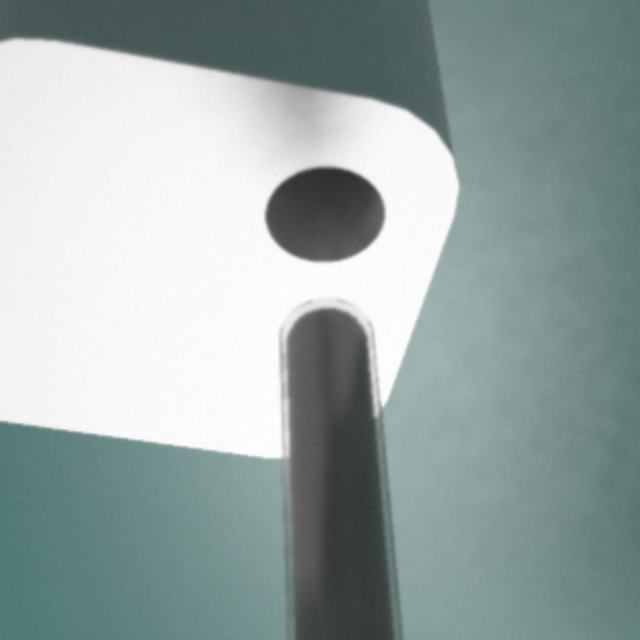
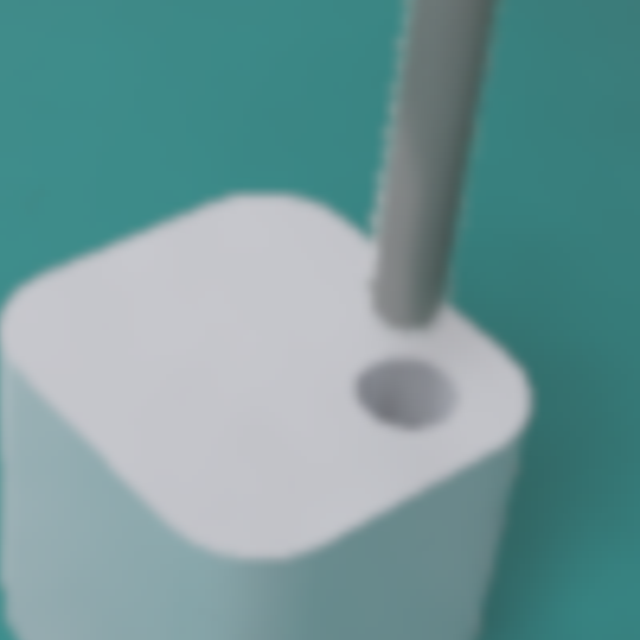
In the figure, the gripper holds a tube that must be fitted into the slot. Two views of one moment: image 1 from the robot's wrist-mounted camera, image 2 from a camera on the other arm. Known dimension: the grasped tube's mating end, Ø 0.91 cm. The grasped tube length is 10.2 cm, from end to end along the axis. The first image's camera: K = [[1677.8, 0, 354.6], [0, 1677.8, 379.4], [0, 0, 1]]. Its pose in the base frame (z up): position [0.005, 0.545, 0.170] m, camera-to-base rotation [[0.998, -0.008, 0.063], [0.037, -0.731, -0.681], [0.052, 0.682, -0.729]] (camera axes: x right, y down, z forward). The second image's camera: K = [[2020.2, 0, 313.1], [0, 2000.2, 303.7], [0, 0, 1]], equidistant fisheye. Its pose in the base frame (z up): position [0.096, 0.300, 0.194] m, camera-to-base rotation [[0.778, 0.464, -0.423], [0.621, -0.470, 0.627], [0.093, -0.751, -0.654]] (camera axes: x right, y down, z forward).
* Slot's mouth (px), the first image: [325, 216]
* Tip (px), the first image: [326, 330]
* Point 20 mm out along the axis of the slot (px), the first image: [334, 352]
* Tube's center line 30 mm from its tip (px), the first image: [341, 576]
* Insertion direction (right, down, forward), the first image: [-0.05, -0.68, 0.73]
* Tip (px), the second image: [403, 315]
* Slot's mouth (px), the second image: [407, 393]
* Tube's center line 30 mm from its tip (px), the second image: [440, 89]
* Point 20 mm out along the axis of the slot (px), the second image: [430, 258]
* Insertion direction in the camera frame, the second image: [-0.09, 0.75, 0.65]
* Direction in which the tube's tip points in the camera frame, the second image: [-0.09, 0.75, 0.65]
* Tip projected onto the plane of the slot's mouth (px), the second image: [388, 404]
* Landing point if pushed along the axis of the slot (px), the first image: [320, 240]

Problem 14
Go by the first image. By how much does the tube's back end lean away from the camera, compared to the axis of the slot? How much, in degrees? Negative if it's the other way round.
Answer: 0

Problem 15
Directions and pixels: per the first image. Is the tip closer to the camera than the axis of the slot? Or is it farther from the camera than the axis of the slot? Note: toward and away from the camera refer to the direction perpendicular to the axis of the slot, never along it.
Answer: Farther

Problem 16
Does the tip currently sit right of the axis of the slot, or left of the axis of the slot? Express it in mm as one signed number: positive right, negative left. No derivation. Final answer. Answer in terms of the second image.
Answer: -2

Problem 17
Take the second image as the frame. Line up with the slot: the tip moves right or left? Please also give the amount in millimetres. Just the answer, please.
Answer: Right, 2 mm
